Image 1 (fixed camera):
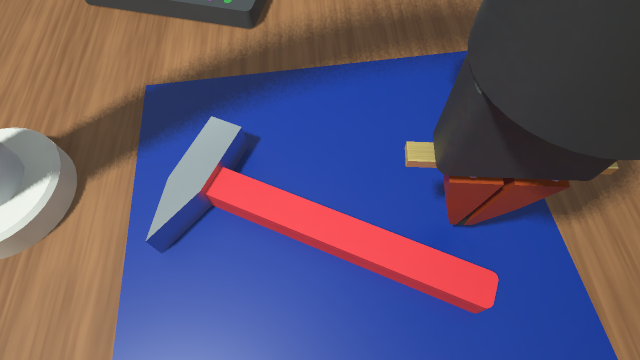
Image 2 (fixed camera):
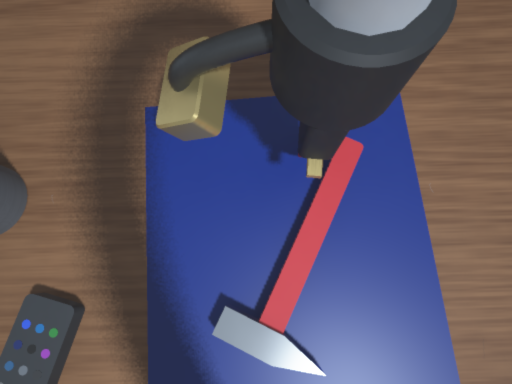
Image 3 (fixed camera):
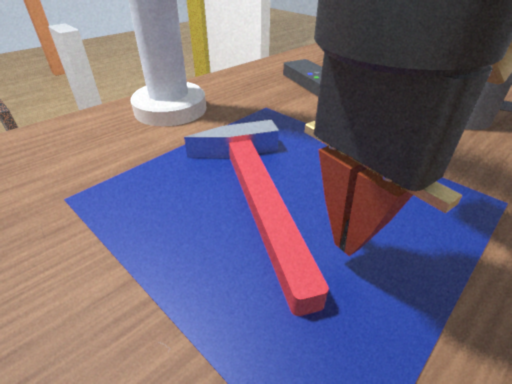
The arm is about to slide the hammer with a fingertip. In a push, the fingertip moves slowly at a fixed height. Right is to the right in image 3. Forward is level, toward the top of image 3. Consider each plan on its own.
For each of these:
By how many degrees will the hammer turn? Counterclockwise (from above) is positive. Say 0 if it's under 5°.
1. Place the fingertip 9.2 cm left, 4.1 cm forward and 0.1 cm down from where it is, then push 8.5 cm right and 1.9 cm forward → 33
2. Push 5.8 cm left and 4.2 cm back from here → -15
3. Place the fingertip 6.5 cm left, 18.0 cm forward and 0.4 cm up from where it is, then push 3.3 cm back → -11
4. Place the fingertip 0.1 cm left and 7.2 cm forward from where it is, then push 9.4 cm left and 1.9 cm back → -37
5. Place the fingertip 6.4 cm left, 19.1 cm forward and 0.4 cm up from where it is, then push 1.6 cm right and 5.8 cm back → -41
